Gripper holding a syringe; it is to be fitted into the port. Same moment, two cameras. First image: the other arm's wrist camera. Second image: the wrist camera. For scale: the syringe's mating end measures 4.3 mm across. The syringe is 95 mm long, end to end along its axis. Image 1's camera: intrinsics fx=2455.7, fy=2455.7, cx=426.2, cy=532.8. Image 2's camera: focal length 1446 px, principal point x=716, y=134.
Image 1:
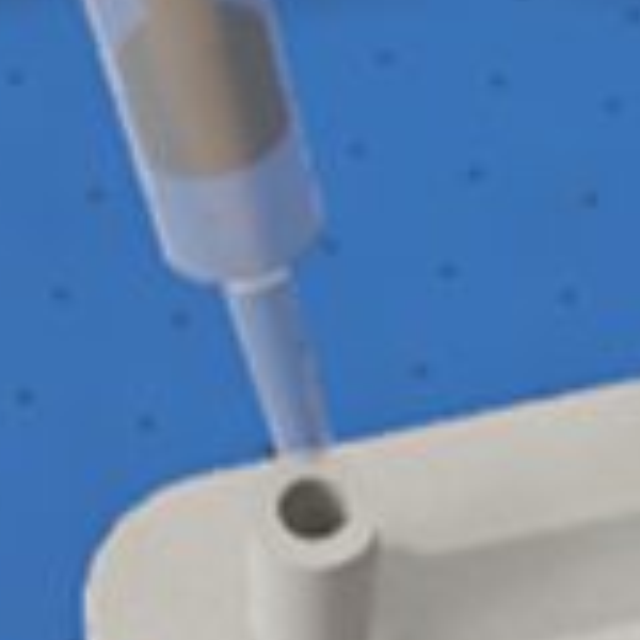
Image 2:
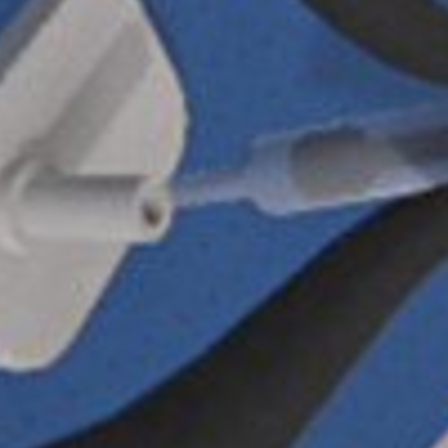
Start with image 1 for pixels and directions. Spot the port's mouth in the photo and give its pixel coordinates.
x=314, y=508
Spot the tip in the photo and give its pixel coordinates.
x=306, y=449
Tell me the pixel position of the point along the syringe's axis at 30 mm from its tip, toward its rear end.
x=201, y=80
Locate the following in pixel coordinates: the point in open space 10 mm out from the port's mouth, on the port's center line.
x=314, y=433
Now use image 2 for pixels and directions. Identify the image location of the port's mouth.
x=152, y=208
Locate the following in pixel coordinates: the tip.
x=169, y=194
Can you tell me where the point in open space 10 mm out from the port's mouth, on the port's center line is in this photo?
x=221, y=209
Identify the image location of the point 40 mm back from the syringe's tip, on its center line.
x=399, y=151
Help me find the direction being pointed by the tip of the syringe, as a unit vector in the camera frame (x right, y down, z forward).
[-0.86, 0.15, 0.48]
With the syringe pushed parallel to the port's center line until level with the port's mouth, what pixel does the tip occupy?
x=145, y=194
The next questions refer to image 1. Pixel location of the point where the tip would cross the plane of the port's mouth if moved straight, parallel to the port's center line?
x=305, y=475
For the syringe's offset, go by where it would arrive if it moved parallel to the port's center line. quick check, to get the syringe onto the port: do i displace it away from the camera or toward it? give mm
toward the camera, 2.5 mm
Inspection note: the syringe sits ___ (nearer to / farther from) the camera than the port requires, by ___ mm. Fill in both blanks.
Farther from, 2.5 mm
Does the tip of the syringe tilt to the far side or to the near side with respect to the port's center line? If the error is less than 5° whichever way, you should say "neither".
Near side
